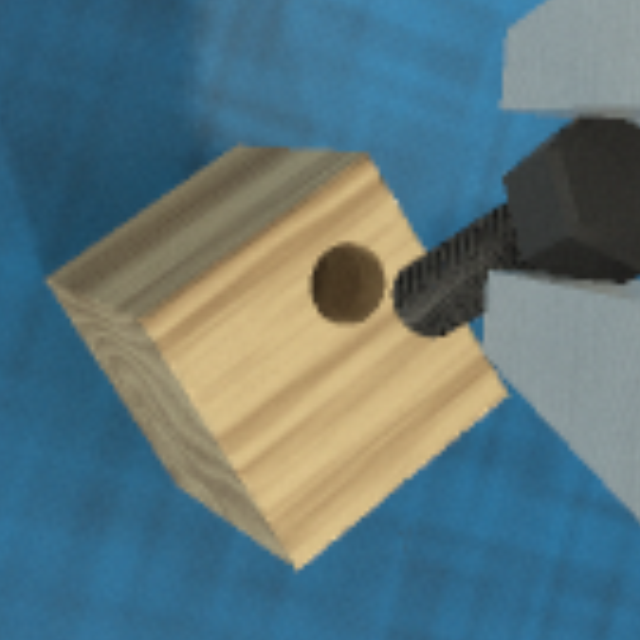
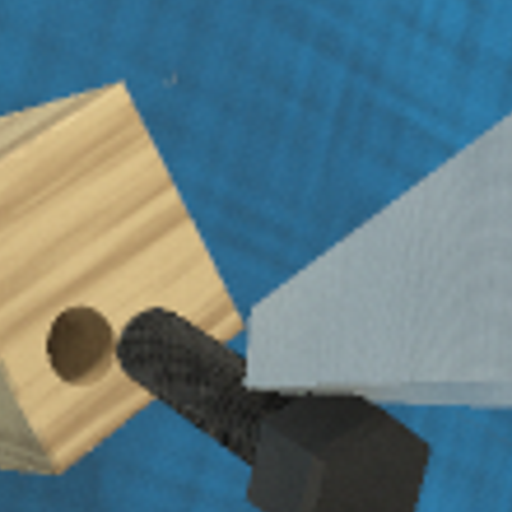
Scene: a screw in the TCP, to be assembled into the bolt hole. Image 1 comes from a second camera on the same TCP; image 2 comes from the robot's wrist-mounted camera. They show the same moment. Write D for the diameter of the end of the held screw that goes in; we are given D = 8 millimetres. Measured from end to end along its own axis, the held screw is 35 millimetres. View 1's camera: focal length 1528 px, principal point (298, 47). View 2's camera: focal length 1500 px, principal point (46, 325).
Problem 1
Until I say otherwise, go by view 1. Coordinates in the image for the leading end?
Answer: (425, 300)

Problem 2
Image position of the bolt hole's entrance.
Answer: (348, 284)

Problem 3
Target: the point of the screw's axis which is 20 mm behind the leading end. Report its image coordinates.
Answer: (530, 239)

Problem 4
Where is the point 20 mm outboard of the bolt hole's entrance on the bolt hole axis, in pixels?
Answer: (436, 305)

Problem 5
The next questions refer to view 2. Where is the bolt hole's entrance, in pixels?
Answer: (81, 346)

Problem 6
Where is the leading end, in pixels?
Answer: (148, 342)

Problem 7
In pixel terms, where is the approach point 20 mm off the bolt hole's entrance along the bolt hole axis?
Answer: (191, 343)

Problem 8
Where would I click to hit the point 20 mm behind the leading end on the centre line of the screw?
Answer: (263, 421)

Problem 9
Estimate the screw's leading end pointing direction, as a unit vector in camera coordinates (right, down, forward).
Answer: [-0.46, -0.34, 0.82]

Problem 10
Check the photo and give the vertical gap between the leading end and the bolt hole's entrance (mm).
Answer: 14.9 mm

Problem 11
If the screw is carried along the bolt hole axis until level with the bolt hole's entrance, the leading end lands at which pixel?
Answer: (69, 344)

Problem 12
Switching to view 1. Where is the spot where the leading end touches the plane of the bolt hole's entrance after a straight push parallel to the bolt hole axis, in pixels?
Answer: (361, 284)

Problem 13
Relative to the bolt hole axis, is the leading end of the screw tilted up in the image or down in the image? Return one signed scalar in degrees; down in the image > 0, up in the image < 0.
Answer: 21

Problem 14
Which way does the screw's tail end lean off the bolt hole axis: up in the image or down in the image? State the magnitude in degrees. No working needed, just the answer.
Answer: Up, 21°

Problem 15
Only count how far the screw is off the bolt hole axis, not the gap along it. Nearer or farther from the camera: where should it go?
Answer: nearer

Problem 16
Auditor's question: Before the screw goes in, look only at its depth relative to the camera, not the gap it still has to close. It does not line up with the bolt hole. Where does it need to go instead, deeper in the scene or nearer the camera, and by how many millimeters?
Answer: Nearer the camera, 1.5 mm
